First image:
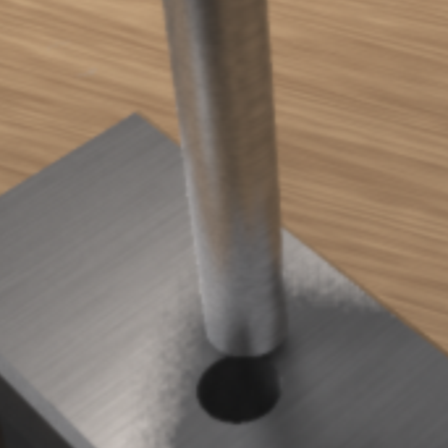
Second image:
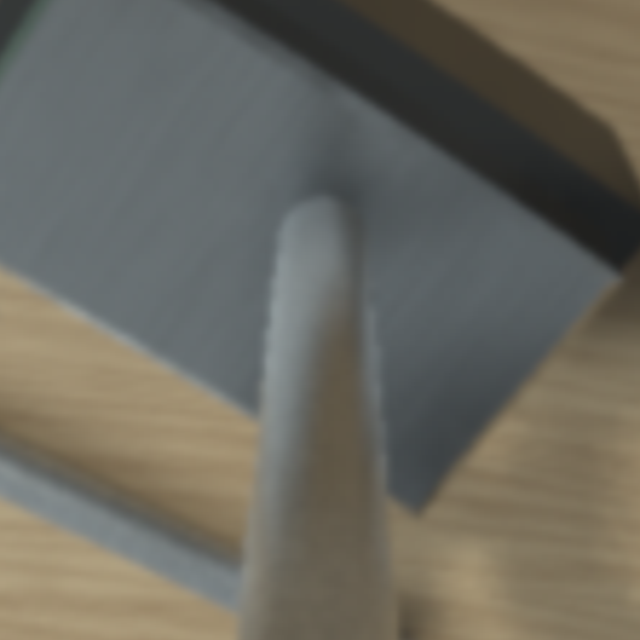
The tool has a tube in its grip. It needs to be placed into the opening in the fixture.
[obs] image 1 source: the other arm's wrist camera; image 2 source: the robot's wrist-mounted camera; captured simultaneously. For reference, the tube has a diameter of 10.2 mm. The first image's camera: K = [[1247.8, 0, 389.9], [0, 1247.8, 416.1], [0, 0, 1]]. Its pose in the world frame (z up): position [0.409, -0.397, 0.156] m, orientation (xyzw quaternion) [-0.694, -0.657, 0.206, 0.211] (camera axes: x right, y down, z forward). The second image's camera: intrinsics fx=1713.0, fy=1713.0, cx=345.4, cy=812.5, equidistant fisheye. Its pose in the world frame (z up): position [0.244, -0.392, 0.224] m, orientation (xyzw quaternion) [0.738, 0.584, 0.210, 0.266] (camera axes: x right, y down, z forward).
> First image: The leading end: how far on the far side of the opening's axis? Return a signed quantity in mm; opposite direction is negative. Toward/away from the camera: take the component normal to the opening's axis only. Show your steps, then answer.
The first image: leading end at (247, 326), opening at (239, 388)
The second image: leading end at (323, 239), opening at (334, 305)
Let g be the gap along the axis, d the offset away from the first image's camera, and s the offset to the right in the first image
s ≈ 2.2 mm
In the first image it looks 7.3 mm out along the axis: 0.59 g + 0.81 d - 0.01 s = 7.3
In the second image it looks -7.8 mm out along the axis: 0.38 g - 0.85 d - 0.36 s = -7.8
Solving: g = 0.7 mm, d = 8.5 mm
So: 8.5
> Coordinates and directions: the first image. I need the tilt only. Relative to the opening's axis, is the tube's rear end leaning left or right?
Right
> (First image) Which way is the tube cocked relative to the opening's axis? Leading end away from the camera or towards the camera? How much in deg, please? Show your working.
If it were straight, the tube would be seen about 39° from end-on
It's seen about 45° from end-on
Its rear end leans 45 - 39 = 6° away from the camera, so its leading end points towards the camera
So: 6° towards
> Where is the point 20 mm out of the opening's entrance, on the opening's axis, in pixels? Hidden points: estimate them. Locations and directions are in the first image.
(219, 279)
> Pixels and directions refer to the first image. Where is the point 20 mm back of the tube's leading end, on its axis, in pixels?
(234, 201)
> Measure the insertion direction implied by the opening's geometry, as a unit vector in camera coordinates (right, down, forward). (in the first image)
[0.01, 0.56, 0.83]
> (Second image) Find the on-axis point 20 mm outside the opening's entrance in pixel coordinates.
(332, 375)
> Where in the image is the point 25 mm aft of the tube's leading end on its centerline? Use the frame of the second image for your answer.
(322, 298)
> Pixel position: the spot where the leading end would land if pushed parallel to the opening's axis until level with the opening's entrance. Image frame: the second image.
(323, 237)
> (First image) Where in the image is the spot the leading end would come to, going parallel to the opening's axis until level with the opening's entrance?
(247, 330)
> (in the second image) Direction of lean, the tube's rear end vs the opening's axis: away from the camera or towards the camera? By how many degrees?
6° towards
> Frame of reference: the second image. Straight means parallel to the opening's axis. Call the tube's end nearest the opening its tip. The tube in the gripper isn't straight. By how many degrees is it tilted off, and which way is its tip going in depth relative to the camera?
6°, tip away from the camera
